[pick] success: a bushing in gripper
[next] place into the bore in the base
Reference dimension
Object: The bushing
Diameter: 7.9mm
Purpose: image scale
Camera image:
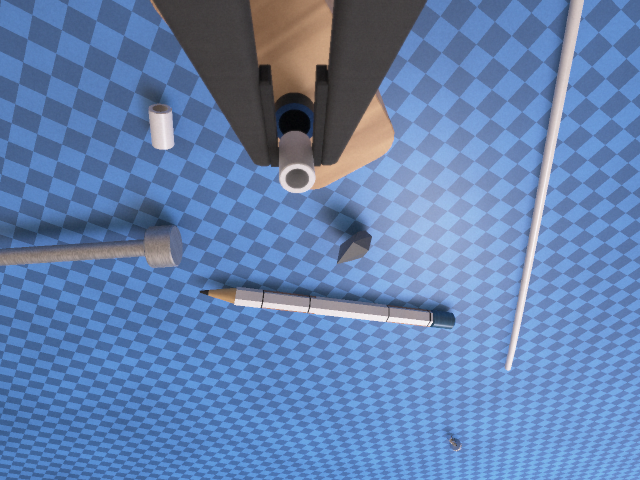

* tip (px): (295, 145)
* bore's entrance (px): (294, 124)
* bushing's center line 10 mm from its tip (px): (296, 168)
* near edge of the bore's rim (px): (294, 109)
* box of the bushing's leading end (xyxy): [278, 130, 311, 160]
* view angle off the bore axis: 27°
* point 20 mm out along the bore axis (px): (295, 166)
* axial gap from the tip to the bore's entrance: 9.3 mm
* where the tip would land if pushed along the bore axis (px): (294, 127)
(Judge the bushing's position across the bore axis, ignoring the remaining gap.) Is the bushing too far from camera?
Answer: Yes
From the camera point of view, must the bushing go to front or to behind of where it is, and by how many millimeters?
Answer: To front, 0.8 mm
